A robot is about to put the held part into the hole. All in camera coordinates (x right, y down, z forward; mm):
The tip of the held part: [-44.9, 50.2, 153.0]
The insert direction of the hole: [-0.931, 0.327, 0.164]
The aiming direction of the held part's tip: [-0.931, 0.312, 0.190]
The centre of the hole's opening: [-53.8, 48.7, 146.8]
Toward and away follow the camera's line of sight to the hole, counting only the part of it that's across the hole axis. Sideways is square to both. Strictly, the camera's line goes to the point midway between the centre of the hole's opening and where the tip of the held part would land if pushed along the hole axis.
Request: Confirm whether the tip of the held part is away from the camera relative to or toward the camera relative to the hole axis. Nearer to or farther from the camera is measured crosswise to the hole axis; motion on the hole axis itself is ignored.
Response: away

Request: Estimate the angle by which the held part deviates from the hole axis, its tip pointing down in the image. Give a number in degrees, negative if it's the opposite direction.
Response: -1.2

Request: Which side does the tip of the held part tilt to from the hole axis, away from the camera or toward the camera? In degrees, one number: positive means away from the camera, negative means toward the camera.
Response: 1.3

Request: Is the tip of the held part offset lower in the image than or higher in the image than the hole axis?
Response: lower
